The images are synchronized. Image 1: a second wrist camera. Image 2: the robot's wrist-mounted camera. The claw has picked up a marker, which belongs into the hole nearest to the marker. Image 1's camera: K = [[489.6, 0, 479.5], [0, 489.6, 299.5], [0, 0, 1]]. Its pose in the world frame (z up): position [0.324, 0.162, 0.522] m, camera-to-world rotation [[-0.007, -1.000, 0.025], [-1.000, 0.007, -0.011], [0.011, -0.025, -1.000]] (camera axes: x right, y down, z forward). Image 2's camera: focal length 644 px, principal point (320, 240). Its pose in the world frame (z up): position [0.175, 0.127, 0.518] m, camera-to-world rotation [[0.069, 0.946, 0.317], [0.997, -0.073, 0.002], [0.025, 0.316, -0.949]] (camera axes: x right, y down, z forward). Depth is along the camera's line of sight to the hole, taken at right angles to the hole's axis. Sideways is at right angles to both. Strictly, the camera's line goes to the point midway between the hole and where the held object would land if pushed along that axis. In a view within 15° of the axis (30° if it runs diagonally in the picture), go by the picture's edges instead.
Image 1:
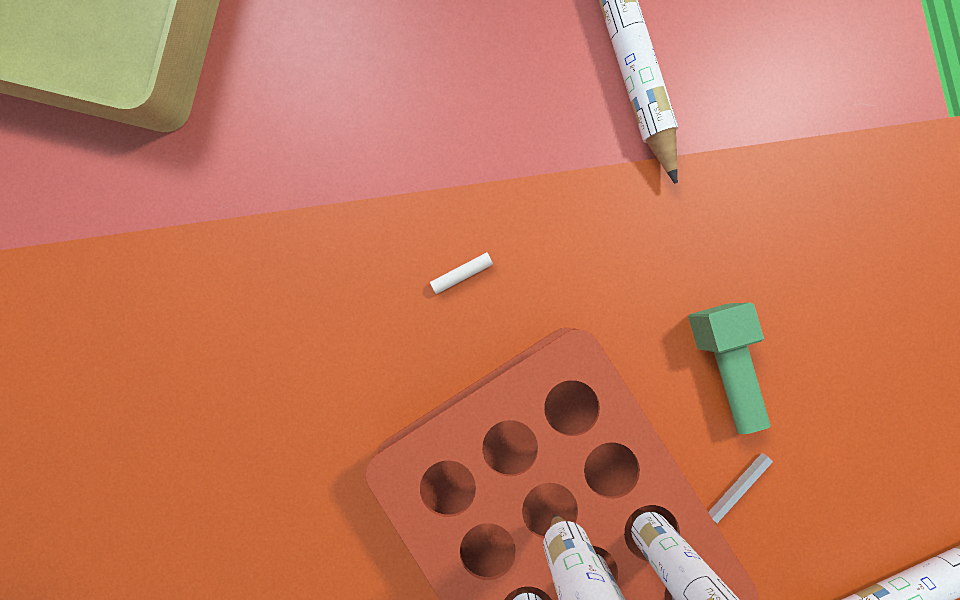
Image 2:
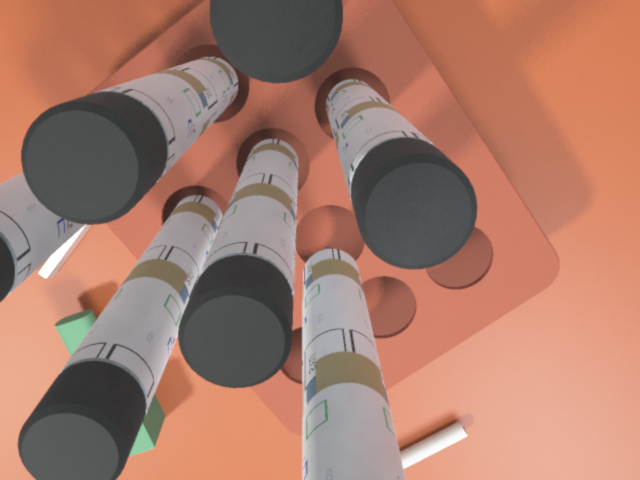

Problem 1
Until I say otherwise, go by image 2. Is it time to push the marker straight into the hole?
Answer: Yes. It's lined up and straight, so guide it straight in.
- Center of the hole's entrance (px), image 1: (550, 510)
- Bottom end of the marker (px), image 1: (555, 516)
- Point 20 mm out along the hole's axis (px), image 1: (558, 532)
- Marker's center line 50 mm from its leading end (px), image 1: (582, 586)
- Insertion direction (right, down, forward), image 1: [-0.01, 0.03, 1.00]
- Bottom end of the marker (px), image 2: (327, 248)
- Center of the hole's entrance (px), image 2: (329, 239)
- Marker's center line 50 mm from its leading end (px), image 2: (335, 315)
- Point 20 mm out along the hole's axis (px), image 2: (332, 260)
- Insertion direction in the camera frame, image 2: [-0.02, -0.32, 0.95]
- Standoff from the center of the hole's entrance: 6.9 mm
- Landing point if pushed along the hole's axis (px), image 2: (327, 241)
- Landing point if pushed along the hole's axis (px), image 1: (552, 509)
